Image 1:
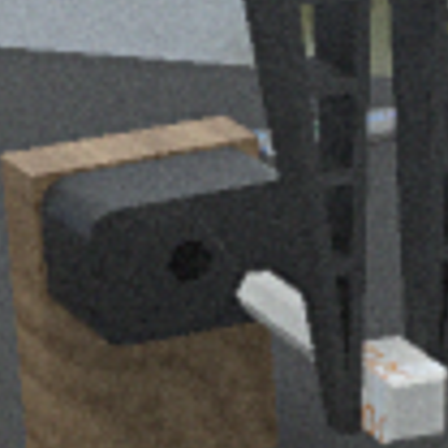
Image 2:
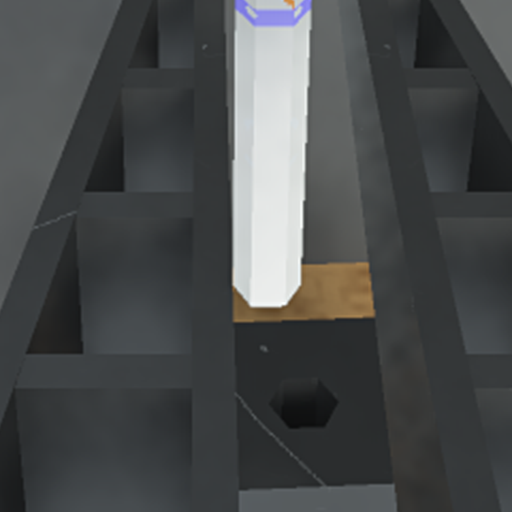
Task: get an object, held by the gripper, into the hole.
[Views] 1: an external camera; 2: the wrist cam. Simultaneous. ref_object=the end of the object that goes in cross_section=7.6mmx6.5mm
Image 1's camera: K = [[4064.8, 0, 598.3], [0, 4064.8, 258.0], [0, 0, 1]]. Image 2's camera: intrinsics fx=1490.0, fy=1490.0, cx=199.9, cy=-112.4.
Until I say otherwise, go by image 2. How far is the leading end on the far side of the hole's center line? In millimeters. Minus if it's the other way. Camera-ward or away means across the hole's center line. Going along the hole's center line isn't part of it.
0.5
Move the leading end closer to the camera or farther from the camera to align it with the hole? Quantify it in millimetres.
closer, 0.5 mm
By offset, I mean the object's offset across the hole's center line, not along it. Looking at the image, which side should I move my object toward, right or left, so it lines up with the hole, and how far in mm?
Right, 4.8 mm
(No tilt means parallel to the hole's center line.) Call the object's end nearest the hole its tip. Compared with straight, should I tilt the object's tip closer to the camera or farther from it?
Farther from the camera.
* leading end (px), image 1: (258, 291)
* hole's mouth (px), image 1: (189, 261)
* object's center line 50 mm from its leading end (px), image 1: (384, 384)
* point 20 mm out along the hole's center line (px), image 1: (235, 292)
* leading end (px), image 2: (266, 284)
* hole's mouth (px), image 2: (303, 402)
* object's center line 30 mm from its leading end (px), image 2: (271, 66)
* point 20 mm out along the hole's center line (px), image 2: (309, 279)
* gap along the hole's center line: 18.4 mm
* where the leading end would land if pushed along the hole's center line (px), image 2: (263, 396)
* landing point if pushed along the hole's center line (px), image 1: (215, 263)
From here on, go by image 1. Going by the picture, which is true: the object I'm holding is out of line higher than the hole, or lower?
lower
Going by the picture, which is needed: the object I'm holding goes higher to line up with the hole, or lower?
higher
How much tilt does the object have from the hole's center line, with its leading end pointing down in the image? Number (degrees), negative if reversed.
-2
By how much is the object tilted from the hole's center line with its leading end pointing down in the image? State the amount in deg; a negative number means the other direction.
-2
